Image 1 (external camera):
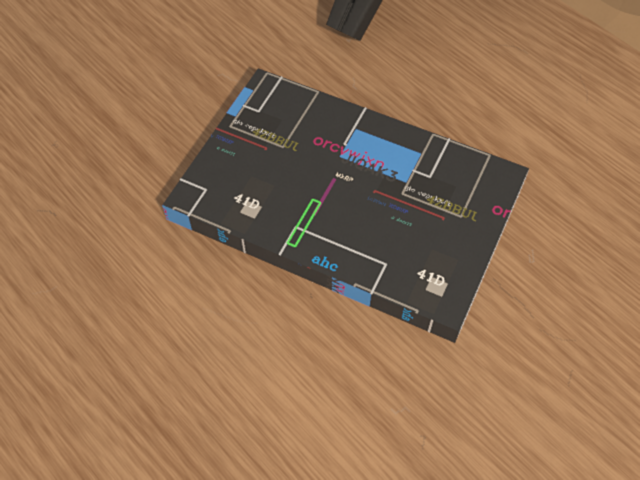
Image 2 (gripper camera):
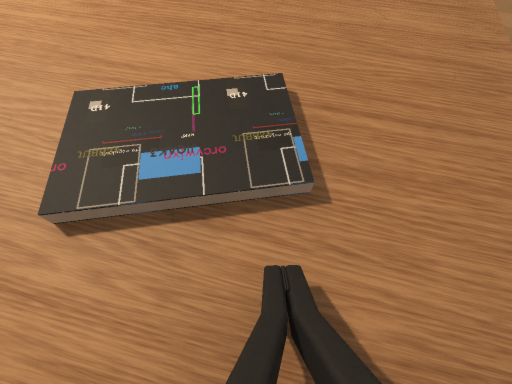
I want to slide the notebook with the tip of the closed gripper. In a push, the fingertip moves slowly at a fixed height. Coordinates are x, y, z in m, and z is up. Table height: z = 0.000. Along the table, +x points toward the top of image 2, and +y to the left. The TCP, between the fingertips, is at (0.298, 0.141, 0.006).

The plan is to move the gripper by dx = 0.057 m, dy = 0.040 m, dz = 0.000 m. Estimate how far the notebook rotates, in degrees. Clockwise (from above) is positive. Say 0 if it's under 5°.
0

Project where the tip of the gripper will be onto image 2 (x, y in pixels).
(201, 166)

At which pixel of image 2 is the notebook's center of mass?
(183, 138)

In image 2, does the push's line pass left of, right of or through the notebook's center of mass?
Through it
